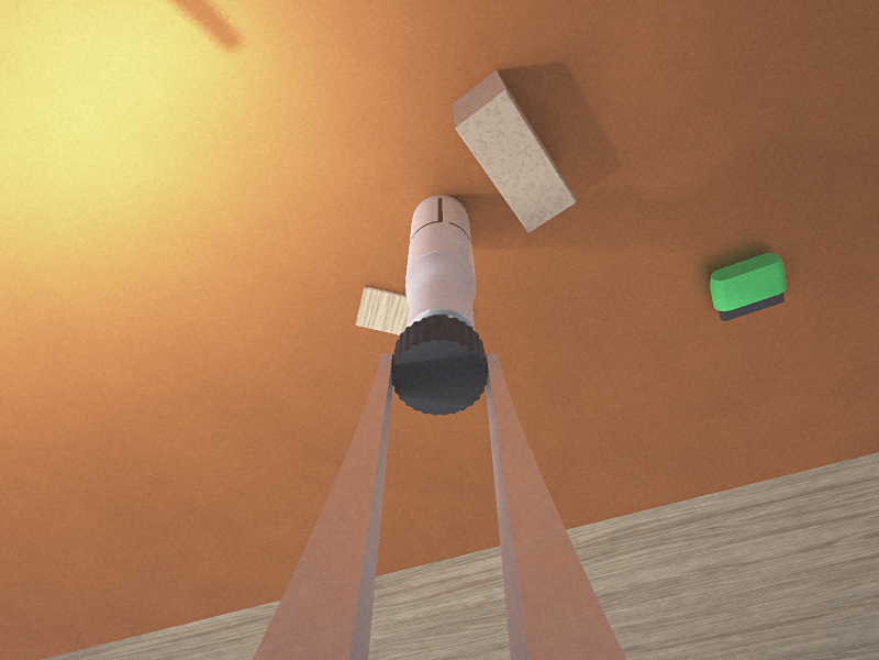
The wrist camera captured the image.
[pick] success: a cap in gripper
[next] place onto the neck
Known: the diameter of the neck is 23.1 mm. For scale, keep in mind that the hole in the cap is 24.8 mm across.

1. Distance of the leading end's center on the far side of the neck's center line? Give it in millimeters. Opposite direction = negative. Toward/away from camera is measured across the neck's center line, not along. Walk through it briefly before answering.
Leading end at (439, 353), neck at (440, 337)
Gap along the axis ≈ 10.3 mm
Pushed straight on, it lands at (439, 336)
Its miss has a component of 1.6 px nearer to the camera
Scale that way ≈ 2.46 px/mm
Offset = 1.6 / 2.46 = 0.7 mm
=> -0.7
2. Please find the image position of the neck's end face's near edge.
(440, 309)
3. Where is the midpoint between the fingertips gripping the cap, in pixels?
(439, 363)
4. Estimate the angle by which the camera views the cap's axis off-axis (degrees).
36
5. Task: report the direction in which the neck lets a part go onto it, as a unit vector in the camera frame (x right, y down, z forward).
[0.00, -0.55, 0.84]
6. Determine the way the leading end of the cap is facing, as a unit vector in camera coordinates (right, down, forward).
[0.00, -0.55, 0.83]
